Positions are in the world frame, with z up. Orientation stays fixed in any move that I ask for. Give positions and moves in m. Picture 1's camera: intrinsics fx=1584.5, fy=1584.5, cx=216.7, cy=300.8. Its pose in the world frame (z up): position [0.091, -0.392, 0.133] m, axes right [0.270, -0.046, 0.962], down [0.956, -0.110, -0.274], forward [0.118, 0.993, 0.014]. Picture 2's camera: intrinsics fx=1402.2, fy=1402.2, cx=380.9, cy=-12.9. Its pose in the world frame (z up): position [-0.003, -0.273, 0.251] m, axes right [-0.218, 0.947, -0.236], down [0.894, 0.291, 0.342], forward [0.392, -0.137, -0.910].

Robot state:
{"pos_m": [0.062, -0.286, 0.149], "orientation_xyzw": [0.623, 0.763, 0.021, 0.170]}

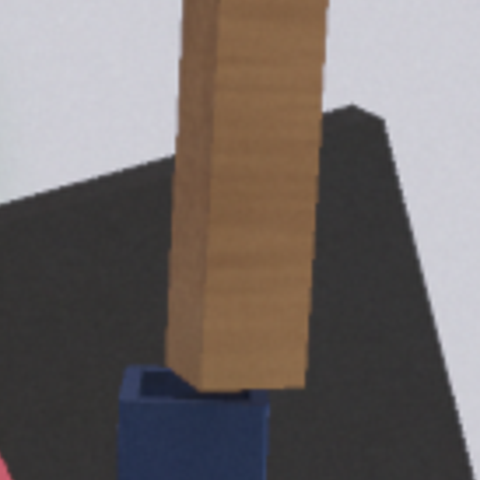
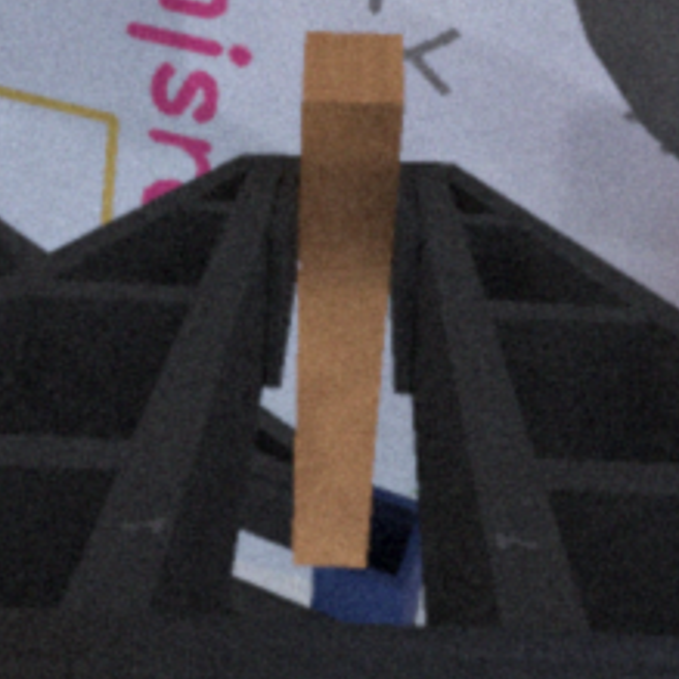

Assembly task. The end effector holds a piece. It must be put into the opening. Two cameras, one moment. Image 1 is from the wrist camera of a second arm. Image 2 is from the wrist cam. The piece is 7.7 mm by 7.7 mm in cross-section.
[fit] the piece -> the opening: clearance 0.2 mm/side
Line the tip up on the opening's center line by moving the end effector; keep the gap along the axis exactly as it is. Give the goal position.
[0.061, -0.282, 0.147]
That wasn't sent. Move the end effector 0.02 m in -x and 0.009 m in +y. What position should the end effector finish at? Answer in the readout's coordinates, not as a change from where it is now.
[0.042, -0.277, 0.149]
